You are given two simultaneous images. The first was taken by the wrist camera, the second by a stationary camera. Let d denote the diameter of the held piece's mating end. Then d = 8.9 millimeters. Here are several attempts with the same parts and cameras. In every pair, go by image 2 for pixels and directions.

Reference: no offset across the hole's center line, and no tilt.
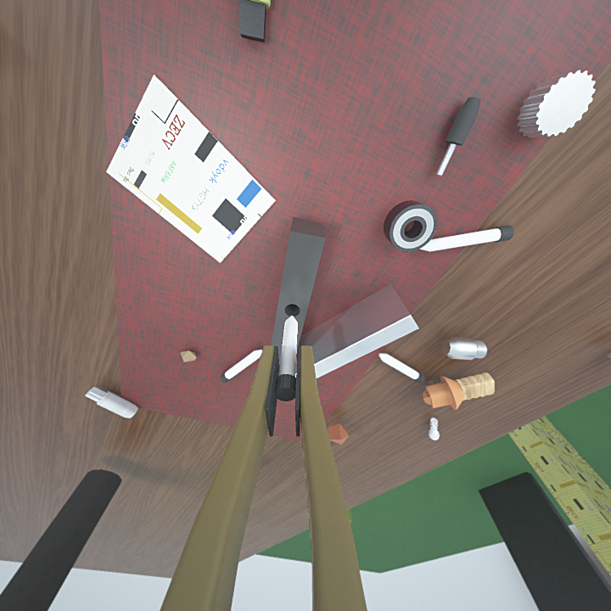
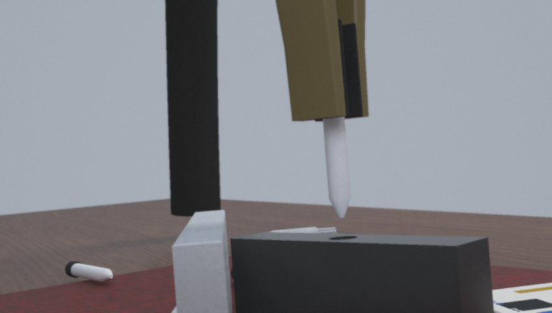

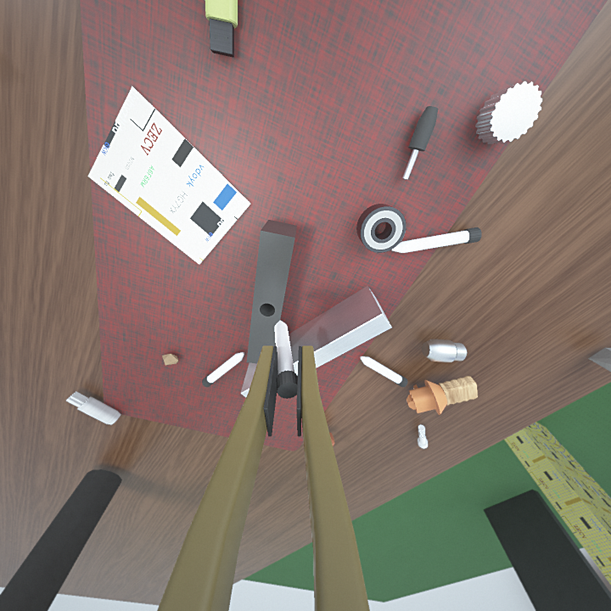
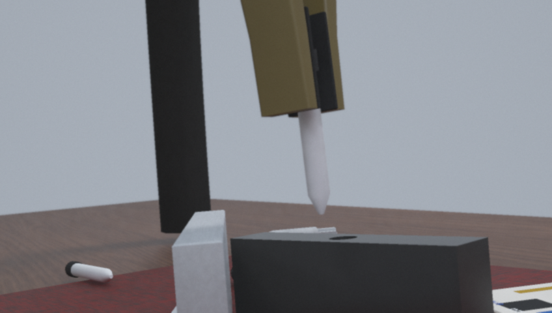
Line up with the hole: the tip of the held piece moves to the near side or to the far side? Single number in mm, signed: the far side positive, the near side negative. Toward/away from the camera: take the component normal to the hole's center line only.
+8
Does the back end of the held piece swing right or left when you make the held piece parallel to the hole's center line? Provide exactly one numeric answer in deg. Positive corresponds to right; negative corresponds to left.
+2
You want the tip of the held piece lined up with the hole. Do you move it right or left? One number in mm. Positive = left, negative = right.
-8
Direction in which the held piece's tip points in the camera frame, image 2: [0.13, 0.98, 0.15]
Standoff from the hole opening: 11 mm

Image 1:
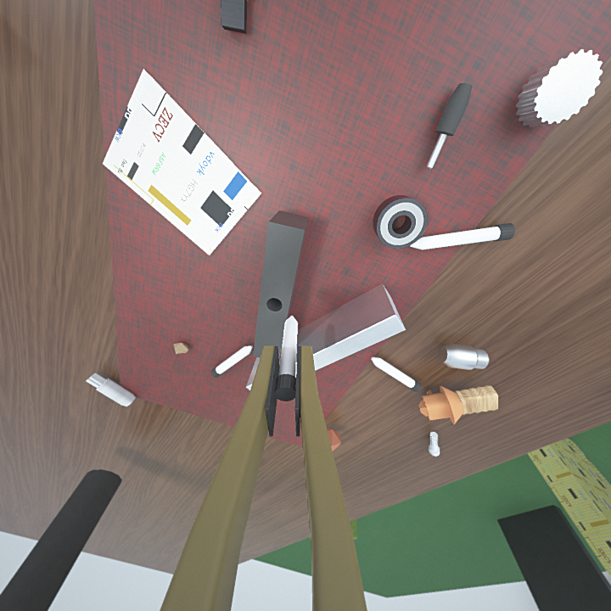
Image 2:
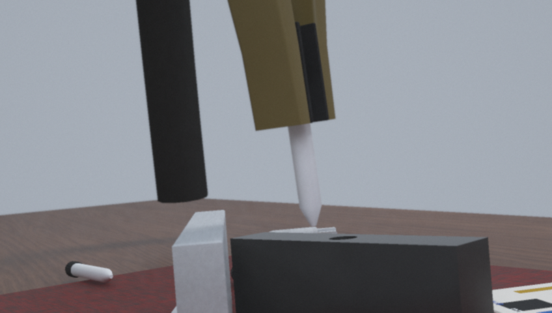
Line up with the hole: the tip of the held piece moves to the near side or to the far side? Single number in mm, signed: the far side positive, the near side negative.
+9
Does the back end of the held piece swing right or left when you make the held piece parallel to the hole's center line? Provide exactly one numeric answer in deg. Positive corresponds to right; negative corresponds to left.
+4
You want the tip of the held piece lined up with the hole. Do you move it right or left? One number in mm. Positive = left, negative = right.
-11
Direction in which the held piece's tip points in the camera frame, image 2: [0.15, 0.99, 0.05]
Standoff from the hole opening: 7 mm

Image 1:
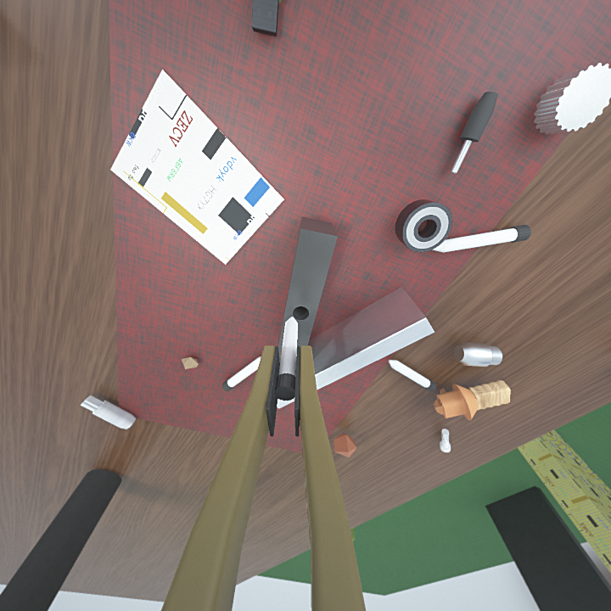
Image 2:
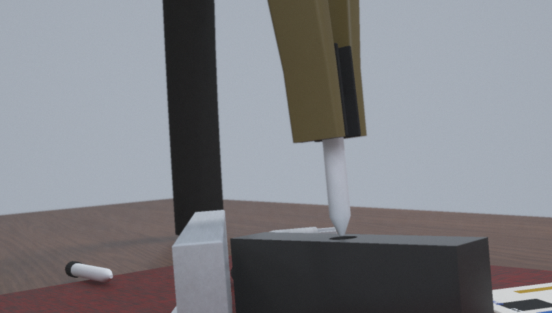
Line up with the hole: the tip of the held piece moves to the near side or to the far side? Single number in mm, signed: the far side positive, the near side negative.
-7
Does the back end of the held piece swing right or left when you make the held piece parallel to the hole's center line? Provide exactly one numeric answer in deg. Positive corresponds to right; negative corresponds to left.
+1
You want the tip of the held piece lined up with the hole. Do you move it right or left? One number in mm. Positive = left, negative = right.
0
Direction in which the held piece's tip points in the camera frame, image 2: [0.09, 1.00, -0.02]
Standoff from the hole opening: 0 mm

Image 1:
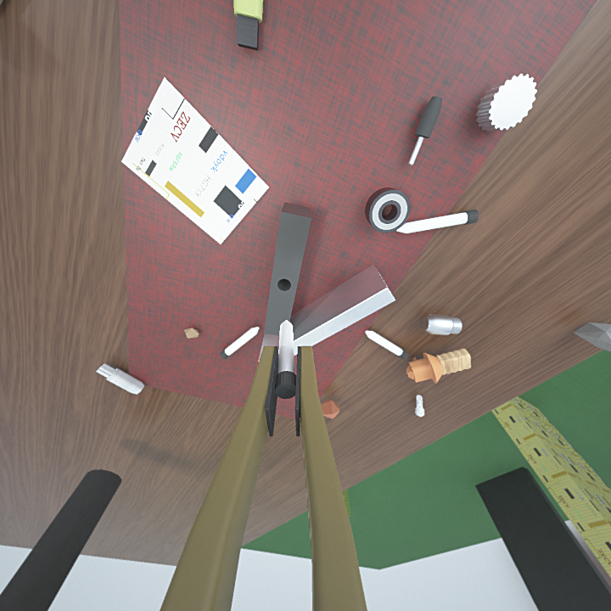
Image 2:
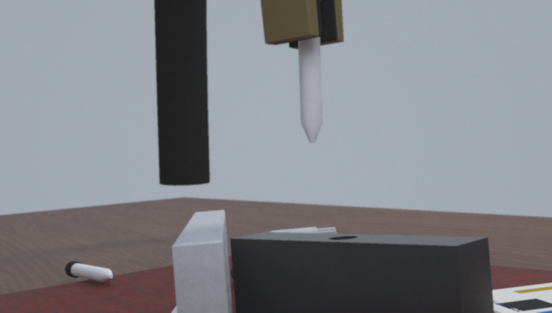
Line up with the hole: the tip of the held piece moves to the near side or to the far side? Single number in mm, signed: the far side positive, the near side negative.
0
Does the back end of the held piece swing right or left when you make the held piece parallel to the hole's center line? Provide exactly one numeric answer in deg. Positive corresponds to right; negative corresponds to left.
-3
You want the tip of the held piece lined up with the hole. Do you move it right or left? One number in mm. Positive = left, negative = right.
-9
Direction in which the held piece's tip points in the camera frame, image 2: [0.04, 0.99, 0.11]
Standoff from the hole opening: 40 mm

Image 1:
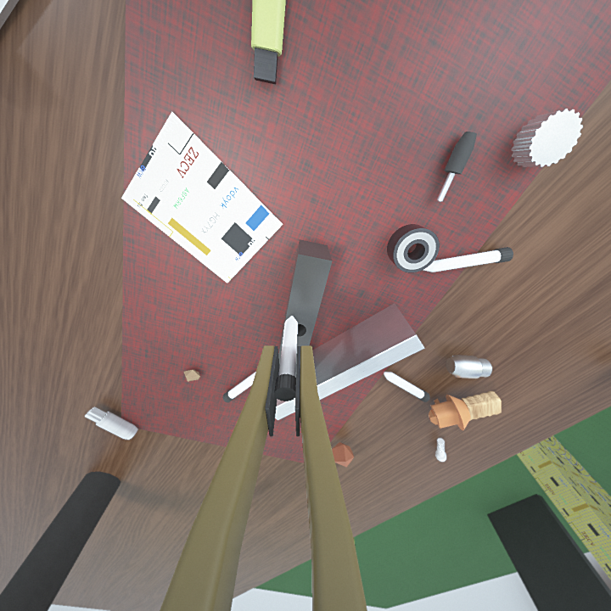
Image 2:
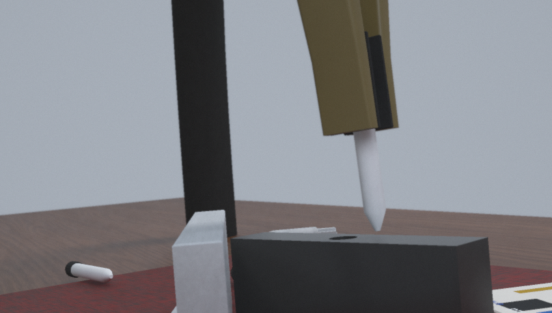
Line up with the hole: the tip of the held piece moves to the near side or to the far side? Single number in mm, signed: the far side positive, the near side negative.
+2
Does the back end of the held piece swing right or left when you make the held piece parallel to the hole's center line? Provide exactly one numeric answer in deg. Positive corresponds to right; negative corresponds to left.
+3
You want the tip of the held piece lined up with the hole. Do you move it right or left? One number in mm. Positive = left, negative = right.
+14
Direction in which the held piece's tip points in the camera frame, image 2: [0.13, 0.99, -0.04]
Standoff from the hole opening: 2 mm
